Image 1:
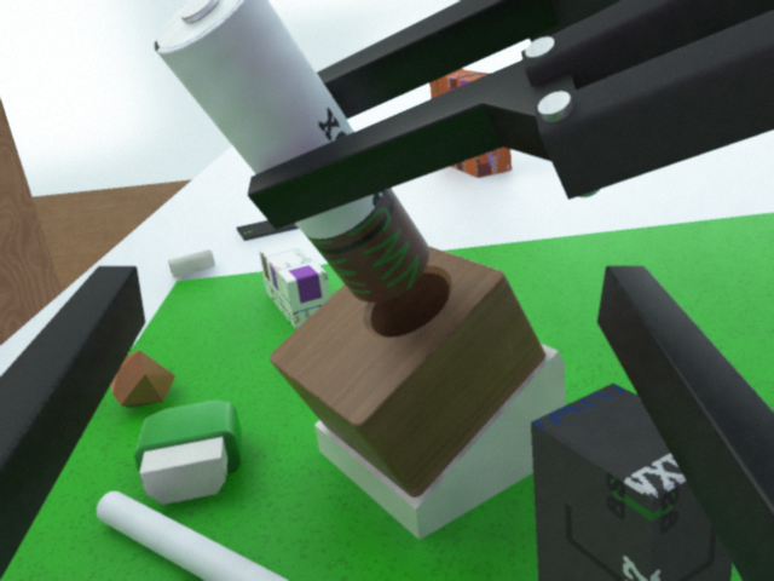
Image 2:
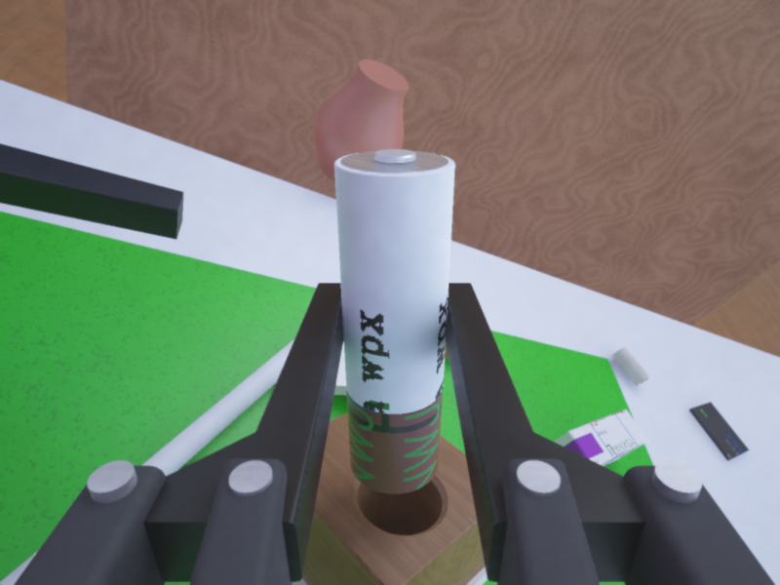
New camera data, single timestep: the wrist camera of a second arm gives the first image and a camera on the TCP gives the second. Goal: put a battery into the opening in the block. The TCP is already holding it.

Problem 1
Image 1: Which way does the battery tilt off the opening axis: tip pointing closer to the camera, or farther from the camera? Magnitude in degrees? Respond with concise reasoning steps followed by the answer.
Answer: Tip at [389, 267]
50 mm back along its center line: [267, 101]
If it were straight, that would be at [272, 84]
The difference has a component of 9.4 px closer to the camera
At about 1.56 px/mm, that's 9.4 / 1.56 = 6.0 mm
Its back end leans asin(6.0 / 50) = 7° that way, so its tip points farther from the camera
=> 7 degrees farther
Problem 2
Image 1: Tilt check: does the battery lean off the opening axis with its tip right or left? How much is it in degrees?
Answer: 3 degrees right
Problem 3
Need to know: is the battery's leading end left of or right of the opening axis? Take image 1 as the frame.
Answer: Right
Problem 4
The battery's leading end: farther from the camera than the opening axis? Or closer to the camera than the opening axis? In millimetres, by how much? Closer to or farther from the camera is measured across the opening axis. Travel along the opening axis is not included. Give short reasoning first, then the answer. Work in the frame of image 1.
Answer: Image 1: tip at [389, 267], opening at [406, 300]
Image 2: tip at [394, 459], opening at [400, 494]
Let g be the gap along the axis, d the offset away from image 1's camera, and s the offset to the right in image 1
s ≈ 0.7 mm
In image 1 it looks 8.7 mm out along the axis: 0.81 g + 0.58 d = 8.7
In image 2 it looks -2.9 mm across the axis (right is positive): 0.84 d + 0.54 s = -2.9
Solving: g = 13.5 mm, d = -3.9 mm
=> 3.9 mm closer
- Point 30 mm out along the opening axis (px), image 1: [347, 208]
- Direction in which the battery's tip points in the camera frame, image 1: [0.47, 0.61, 0.64]
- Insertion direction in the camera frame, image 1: [0.47, 0.70, 0.55]
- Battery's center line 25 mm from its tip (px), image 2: [394, 372]
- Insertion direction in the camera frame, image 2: [-0.13, 0.89, 0.44]
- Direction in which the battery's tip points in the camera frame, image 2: [0.00, 0.89, 0.45]
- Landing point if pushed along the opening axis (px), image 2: [387, 500]
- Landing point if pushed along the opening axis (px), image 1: [414, 306]
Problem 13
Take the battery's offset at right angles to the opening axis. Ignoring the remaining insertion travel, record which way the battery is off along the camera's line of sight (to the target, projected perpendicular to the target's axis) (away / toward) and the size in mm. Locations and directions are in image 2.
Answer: Toward, 2.6 mm
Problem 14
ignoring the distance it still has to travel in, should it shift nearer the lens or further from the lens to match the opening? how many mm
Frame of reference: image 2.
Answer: further from the lens, 2.6 mm
